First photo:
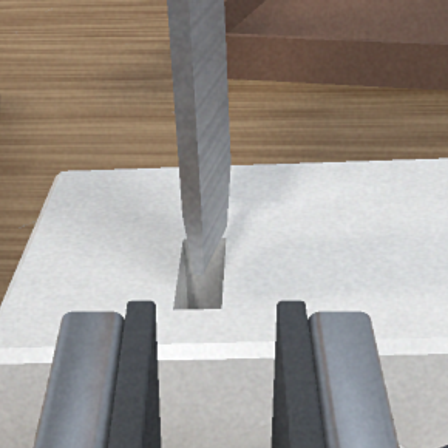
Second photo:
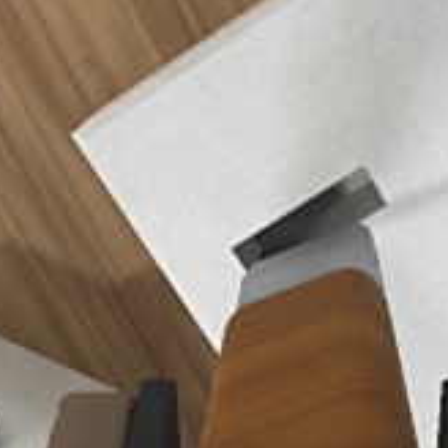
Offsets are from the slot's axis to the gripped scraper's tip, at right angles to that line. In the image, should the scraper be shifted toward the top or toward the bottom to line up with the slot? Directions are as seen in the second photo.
Toward the top

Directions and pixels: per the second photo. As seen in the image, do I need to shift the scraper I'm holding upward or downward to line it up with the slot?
upward

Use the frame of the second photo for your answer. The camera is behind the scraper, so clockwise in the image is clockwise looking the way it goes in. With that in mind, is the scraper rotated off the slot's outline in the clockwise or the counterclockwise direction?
It's rotated off in the clockwise direction.
